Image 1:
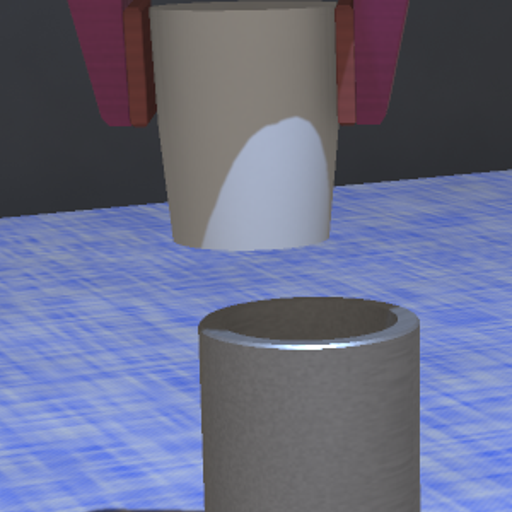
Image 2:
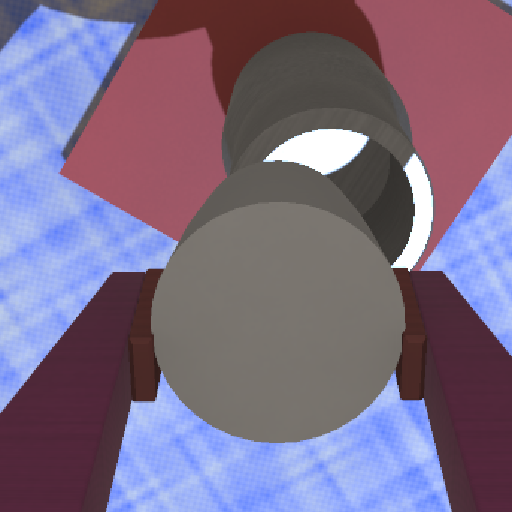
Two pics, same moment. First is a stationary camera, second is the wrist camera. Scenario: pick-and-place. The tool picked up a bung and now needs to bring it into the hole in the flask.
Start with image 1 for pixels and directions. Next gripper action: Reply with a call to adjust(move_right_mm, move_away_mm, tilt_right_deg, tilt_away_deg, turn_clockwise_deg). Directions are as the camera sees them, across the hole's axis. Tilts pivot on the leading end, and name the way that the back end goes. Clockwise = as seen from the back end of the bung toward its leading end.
adjust(7.4, -0.7, 0, -2, 0)
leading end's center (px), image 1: x=251, y=237
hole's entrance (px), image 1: x=309, y=319
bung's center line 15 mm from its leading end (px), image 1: x=248, y=122
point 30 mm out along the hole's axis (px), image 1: x=304, y=91
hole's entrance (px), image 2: x=330, y=212
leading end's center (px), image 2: x=277, y=239
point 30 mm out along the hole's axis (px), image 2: x=345, y=290
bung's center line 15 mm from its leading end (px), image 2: x=277, y=276
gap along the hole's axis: 11.0 mm
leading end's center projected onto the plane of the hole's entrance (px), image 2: x=277, y=214
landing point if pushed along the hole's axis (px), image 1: x=253, y=319
